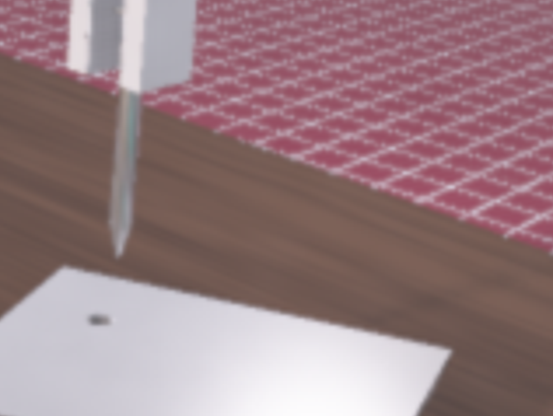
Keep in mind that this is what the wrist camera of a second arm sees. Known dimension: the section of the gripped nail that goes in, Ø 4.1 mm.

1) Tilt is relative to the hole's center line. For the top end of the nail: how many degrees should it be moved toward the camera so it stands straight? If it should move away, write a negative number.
+11°

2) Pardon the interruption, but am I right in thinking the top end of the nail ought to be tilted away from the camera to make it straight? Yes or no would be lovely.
No

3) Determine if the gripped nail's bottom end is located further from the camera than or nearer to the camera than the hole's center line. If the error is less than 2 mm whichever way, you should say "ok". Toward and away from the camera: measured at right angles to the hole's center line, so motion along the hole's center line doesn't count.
ok

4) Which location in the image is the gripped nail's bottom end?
[117, 256]

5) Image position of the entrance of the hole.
[99, 319]

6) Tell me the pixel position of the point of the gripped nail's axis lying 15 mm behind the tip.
[124, 174]

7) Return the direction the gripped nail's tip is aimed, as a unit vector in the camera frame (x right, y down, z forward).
[-0.09, 0.98, 0.16]

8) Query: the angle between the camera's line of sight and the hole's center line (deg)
65

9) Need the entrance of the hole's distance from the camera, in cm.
33.0 cm

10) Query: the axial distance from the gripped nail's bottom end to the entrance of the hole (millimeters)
13

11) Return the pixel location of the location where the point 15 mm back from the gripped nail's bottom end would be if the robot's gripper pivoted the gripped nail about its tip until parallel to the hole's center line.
[122, 178]

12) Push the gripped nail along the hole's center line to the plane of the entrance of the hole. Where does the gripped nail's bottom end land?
[113, 321]

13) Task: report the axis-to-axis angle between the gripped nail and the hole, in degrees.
11
